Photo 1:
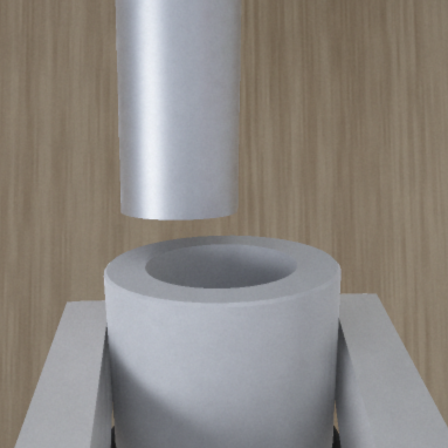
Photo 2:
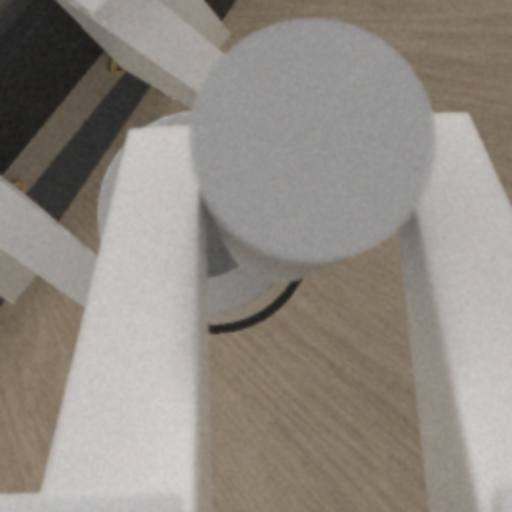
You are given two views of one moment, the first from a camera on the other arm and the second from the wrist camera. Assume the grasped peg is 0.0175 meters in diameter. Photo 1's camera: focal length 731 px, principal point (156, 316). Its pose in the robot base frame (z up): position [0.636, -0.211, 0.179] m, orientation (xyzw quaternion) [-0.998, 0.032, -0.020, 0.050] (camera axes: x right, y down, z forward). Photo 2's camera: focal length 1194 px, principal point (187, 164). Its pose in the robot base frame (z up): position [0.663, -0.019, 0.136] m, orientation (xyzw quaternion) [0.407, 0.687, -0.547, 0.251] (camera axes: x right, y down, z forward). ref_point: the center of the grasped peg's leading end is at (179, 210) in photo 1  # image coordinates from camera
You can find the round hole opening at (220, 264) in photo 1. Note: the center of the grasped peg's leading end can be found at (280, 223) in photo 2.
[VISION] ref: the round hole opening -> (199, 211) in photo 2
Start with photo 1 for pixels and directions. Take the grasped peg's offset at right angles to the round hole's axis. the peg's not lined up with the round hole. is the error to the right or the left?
to the left

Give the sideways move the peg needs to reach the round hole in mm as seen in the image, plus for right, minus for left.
+6 mm

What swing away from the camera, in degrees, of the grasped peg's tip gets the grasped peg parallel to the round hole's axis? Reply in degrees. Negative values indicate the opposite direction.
+4

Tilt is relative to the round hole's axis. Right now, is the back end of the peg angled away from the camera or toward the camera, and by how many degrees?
Away from the camera, 4 degrees

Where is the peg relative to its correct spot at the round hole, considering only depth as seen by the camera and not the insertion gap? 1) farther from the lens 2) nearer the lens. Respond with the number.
1
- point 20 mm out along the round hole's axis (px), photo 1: (218, 114)
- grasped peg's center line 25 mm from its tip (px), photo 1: (178, 32)
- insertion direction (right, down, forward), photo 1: [0.04, 0.93, 0.35]
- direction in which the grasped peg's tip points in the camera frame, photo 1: [0.01, 0.96, 0.28]
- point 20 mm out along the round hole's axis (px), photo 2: (187, 190)
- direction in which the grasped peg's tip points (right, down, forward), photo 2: [0.05, 0.11, 0.99]
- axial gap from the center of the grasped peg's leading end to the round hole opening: 5 mm
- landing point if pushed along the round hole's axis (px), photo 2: (280, 228)
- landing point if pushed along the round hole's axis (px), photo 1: (180, 243)
